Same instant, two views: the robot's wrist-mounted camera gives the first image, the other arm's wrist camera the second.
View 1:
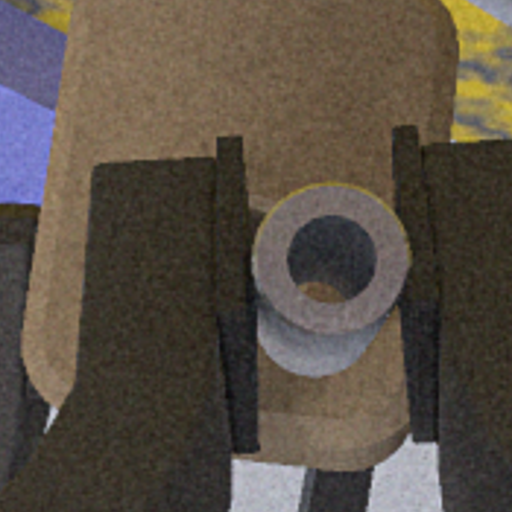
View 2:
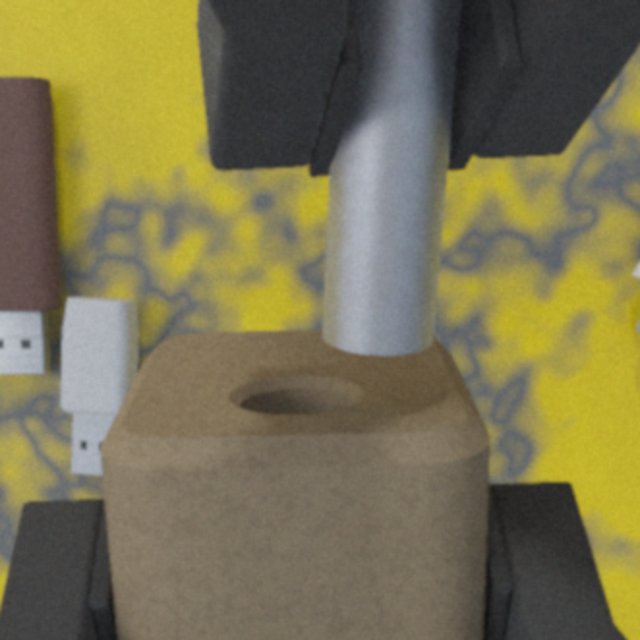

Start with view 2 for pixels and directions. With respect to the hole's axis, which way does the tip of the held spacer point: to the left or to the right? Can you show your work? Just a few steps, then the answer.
Tip at [377, 338]
20 mm back along its center line: [394, 61]
If it were straight, that would be at [377, 60]
The difference has a component of 16.6 px to the right
At about 14.31 px/mm, that's 16.6 / 14.31 = 1.2 mm
Its tail end leans asin(1.2 / 20) = 3° that way, so its tip points to the left
Answer: left
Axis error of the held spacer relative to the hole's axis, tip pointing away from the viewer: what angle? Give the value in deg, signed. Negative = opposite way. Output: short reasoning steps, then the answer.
If it were straight, the held spacer would be seen about 76° from end-on
It's seen about 73° from end-on
Its tail end leans 76 - 73 = 3° toward the viewer, so its tip points away from the viewer
Answer: +3
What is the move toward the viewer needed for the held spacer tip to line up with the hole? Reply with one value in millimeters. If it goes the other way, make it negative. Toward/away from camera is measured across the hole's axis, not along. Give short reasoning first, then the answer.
View 2: tip at [377, 338], hole at [296, 394]
View 1: tip at [314, 315], hole at [235, 265]
Let g be the gap along the axis, d the offset away from view 2's camera, and s the offset to the right in view 2
s ≈ 6.5 mm
In view 2 it looks 4.2 mm out along the axis: 0.96 g + 0.28 d - 0.01 s = 4.2
In view 1 it looks -5.0 mm out along the axis: 0.21 g + 0.89 d - 0.41 s = -5.0
Solving: g = 5.6 mm, d = -3.9 mm
Answer: -3.9
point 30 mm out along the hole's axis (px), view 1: [202, 159]
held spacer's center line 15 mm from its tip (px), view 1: [322, 290]
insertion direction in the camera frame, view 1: [0.02, 0.24, 0.97]
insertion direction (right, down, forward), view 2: [0.03, 0.93, 0.37]
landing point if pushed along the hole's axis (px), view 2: [377, 407]
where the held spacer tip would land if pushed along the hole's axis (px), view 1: [316, 329]
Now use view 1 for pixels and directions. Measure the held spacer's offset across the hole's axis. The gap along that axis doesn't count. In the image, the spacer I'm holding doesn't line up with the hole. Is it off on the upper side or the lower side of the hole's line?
lower
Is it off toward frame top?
No
